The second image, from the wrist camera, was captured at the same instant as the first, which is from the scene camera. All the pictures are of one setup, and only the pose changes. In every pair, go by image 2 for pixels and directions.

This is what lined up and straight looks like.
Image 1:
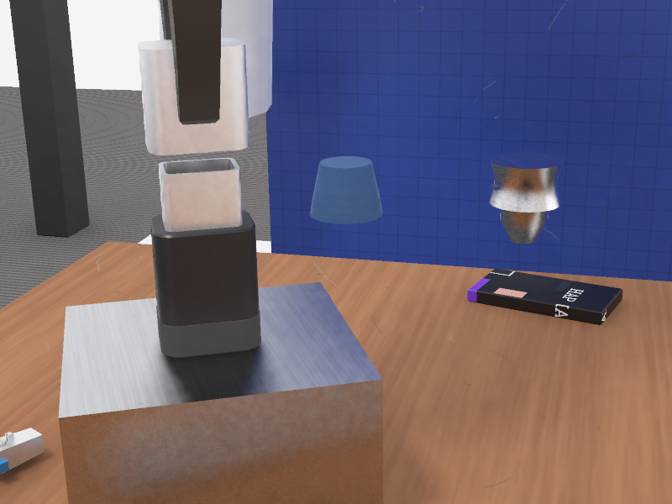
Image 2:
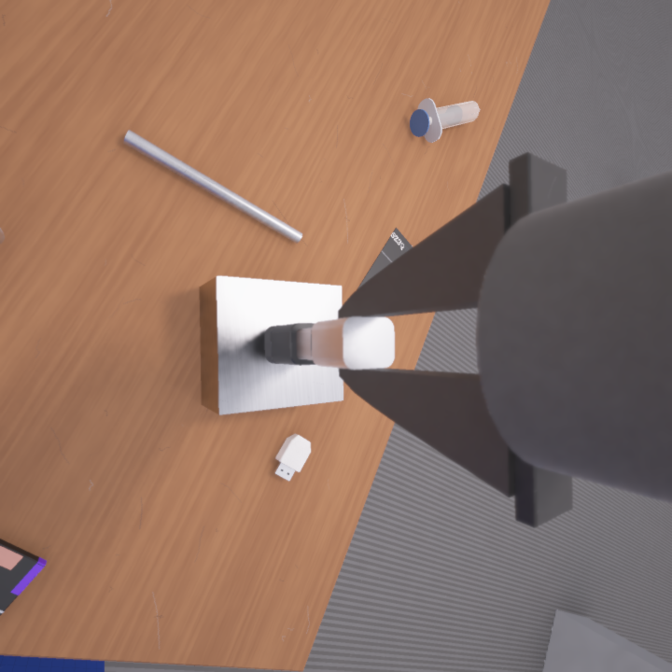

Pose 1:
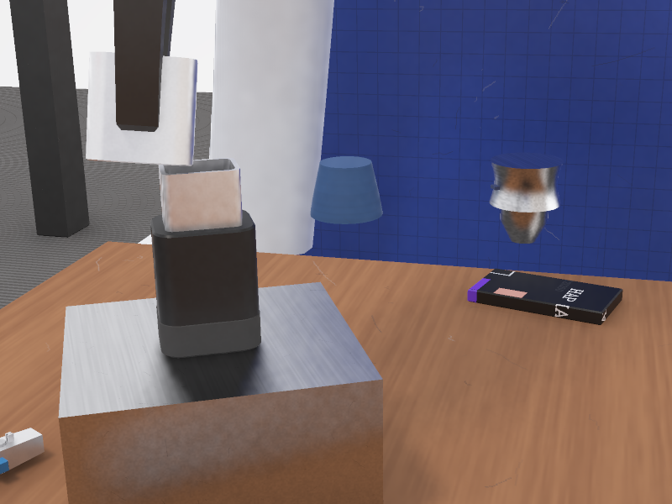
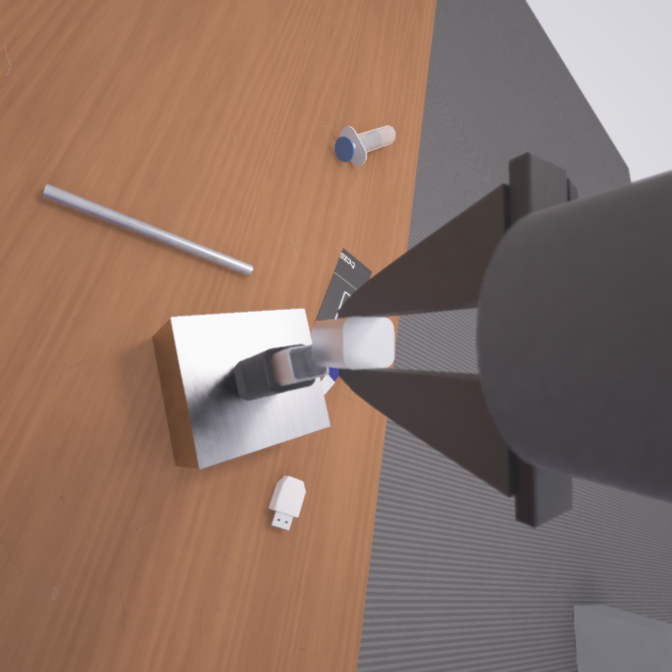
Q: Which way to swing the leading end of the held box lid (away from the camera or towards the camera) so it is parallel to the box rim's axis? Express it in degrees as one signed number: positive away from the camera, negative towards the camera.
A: -9

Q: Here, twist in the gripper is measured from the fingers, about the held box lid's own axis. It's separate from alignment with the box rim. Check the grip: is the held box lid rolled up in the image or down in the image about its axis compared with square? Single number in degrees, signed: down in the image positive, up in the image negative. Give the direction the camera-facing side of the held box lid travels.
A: 0

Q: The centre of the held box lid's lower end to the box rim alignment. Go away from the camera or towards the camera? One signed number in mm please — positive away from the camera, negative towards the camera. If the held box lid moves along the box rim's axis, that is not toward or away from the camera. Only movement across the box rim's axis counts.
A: -16.9

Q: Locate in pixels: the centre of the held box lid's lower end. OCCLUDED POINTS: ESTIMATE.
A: (335, 343)

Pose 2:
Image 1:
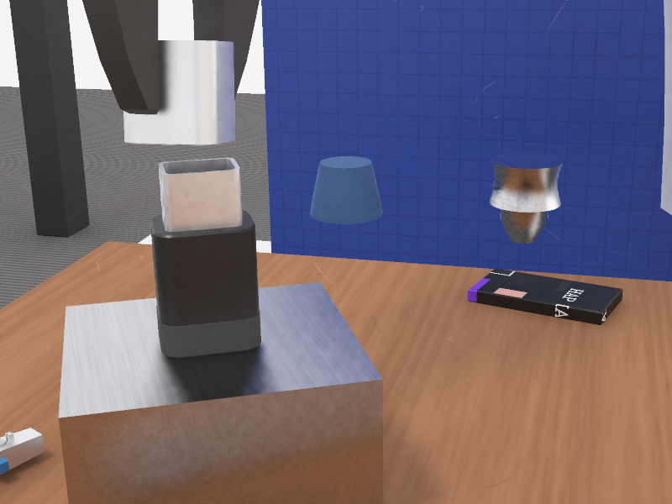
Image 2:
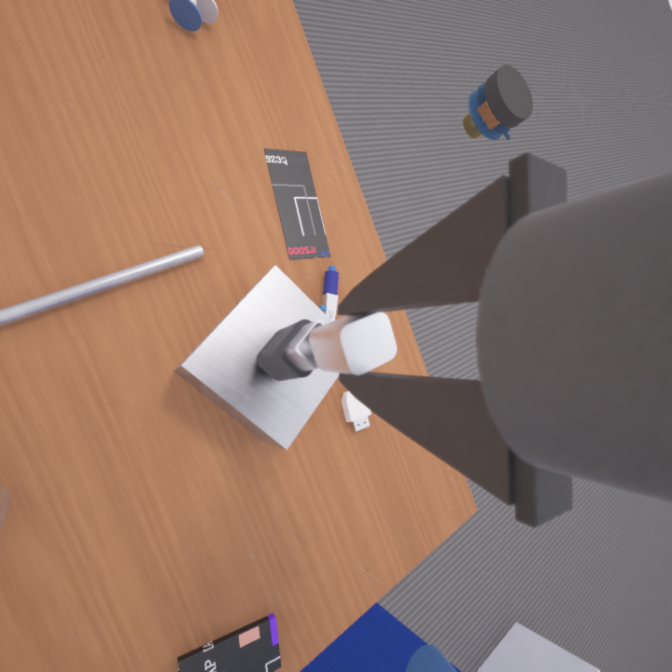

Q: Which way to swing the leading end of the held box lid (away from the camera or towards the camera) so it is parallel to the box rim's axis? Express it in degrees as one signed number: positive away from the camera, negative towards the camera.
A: 1

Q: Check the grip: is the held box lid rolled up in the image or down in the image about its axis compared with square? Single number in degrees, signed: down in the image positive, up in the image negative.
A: 19

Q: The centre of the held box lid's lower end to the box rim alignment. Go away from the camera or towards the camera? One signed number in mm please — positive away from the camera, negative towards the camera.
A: -6.7

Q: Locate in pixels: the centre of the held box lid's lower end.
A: (335, 343)

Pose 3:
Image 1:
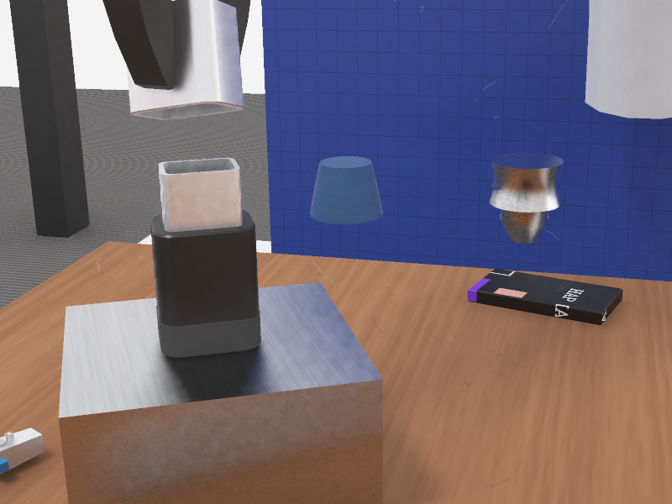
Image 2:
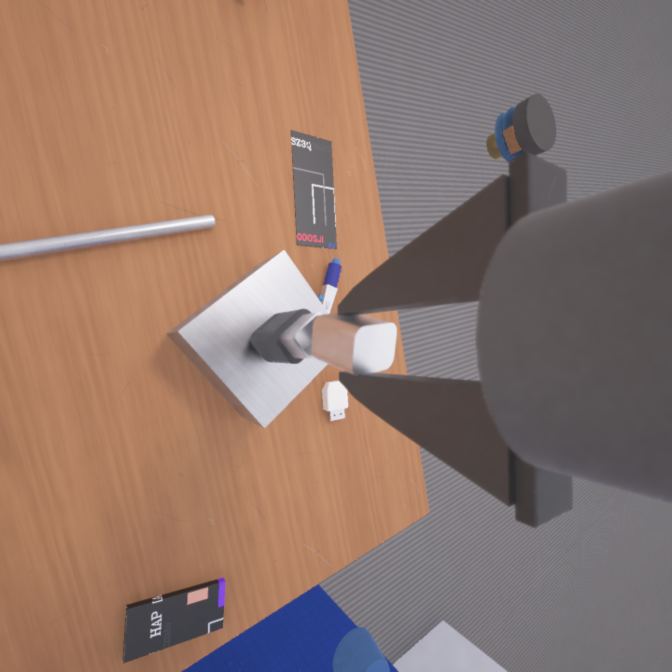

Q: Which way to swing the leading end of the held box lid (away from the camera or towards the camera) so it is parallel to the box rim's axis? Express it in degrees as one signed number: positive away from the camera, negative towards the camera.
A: 11

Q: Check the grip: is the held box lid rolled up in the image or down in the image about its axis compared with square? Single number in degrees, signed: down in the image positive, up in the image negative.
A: 7

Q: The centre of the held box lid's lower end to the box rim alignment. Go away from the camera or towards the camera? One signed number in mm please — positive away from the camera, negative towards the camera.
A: -2.6

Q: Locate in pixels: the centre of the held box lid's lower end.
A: (333, 335)

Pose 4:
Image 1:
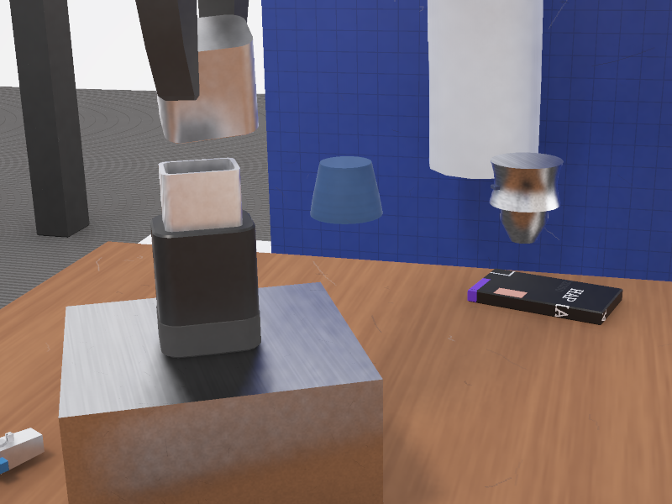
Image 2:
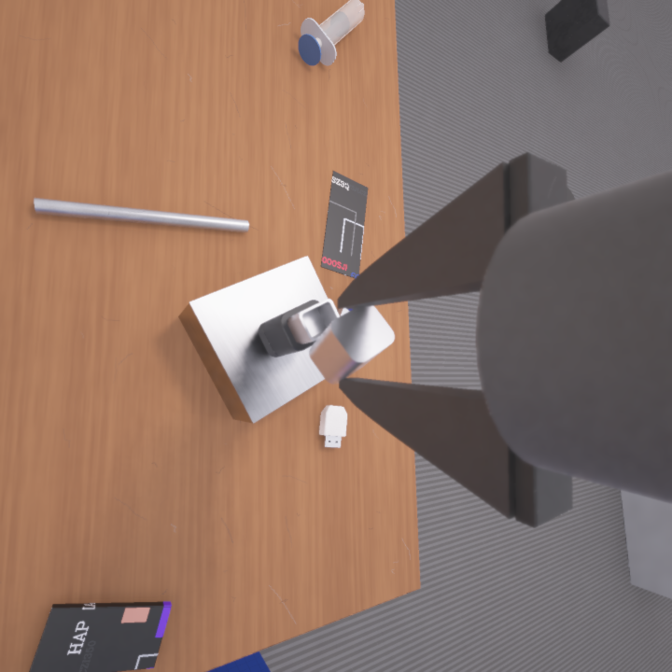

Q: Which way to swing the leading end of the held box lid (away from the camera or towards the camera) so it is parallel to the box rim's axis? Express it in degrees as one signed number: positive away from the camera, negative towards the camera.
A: 0

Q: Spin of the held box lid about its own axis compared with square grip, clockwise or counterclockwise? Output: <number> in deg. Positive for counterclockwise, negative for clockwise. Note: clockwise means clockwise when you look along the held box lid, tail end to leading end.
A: 27

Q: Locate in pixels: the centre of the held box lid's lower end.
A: (338, 356)
